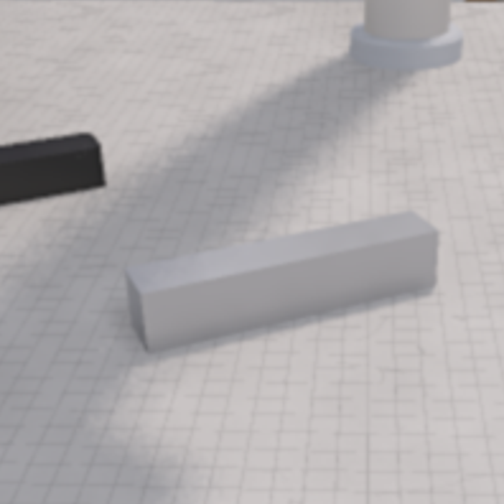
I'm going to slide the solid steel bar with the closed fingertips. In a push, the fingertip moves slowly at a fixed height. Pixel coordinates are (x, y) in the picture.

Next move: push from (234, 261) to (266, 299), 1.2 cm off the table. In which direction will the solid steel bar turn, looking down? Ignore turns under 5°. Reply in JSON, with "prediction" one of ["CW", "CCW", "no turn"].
{"prediction": "CCW"}
